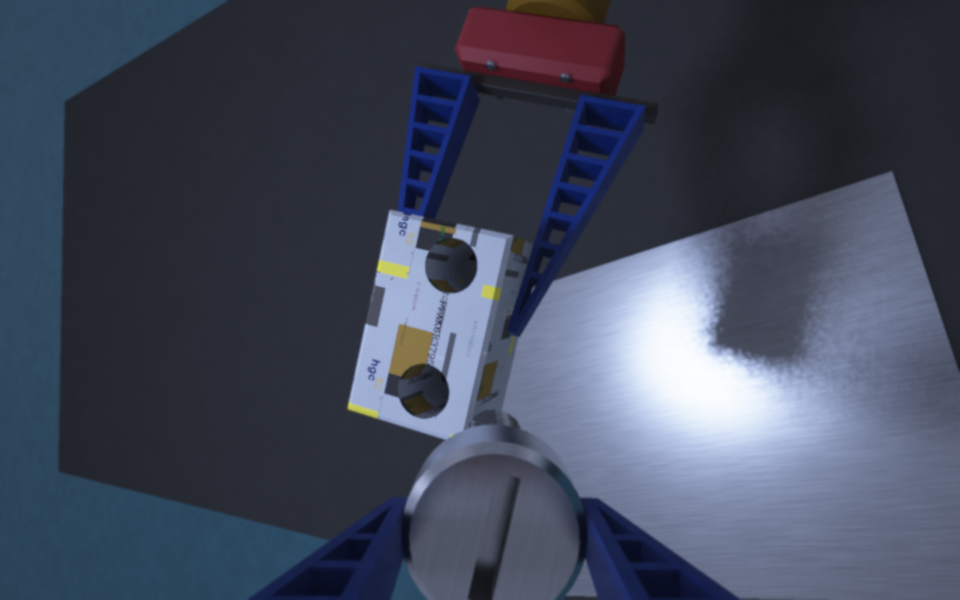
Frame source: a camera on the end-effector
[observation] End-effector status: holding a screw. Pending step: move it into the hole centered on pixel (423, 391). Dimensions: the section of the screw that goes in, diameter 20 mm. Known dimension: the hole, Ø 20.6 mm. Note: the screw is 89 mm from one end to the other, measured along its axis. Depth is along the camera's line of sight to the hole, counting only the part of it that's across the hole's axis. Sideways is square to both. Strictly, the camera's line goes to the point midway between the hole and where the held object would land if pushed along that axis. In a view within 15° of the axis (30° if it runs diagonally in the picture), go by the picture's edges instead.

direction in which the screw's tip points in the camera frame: [0.02, -0.01, 1.00]
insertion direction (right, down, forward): [0.28, 0.00, 0.96]
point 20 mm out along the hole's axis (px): x=401, y=399
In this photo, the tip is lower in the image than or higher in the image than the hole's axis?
lower
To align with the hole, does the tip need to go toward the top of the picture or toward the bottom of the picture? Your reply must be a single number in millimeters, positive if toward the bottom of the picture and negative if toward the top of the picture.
-26.4
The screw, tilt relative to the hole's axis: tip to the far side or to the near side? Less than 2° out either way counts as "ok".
far side
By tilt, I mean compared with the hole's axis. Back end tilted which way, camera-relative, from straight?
Toward the camera.
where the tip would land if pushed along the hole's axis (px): x=500, y=431
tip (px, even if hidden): x=493, y=437
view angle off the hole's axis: 23°
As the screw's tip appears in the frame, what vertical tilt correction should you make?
Tip tilted down
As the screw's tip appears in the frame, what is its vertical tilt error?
Tip tilted up
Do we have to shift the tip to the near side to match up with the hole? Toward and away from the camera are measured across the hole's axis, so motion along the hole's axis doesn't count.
no
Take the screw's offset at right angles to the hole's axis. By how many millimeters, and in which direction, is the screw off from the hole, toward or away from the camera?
19.1 mm toward the camera
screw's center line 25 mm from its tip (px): x=493, y=456
